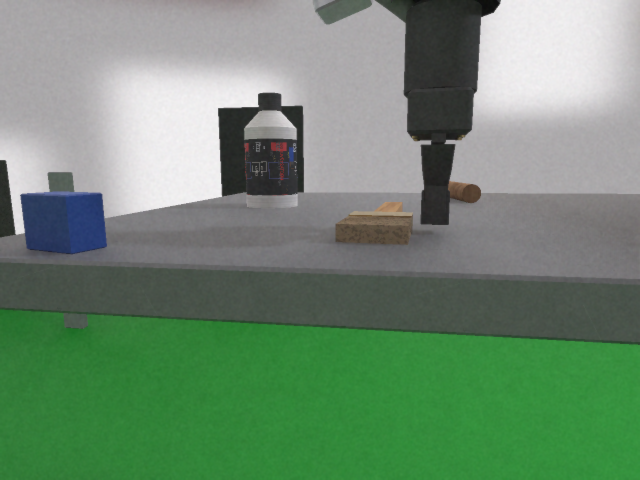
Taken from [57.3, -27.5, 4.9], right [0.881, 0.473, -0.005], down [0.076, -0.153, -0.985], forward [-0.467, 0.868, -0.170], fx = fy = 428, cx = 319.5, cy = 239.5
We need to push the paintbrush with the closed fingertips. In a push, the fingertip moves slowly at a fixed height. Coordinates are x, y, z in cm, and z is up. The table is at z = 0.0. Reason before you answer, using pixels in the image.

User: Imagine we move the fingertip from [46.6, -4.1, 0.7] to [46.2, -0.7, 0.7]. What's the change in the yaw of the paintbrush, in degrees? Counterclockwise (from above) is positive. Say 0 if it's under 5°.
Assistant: Center of mass: [383, 220]
Path: [347, 235] to [363, 228]
The line of the push goes through the center of mass.
That leaves almost no lever to turn it.
Answer: 0
